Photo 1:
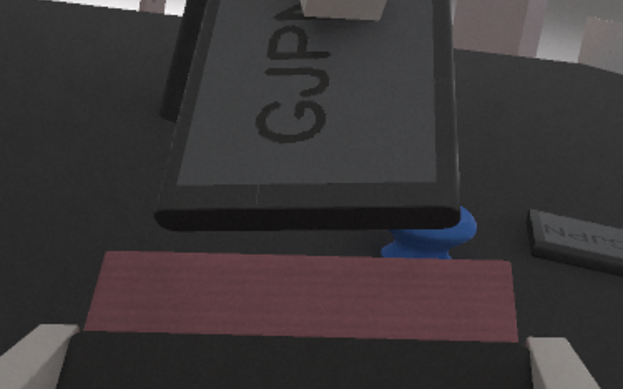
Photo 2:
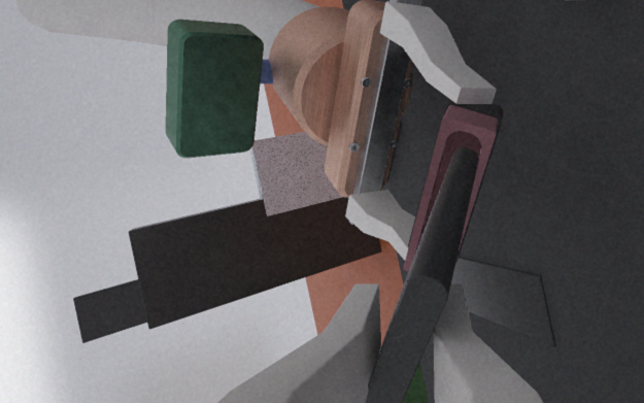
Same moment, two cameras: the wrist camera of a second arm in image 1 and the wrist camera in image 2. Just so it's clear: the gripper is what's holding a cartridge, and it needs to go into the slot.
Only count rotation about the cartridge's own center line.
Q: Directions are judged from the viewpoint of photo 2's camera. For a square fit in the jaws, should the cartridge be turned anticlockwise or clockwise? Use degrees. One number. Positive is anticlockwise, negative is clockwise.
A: 20
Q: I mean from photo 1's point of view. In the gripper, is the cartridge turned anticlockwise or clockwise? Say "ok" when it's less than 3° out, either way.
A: Anticlockwise
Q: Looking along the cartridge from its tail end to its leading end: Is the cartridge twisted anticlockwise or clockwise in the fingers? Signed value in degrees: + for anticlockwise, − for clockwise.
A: -20
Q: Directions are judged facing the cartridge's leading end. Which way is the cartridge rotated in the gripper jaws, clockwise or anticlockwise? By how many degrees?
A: 20° anticlockwise
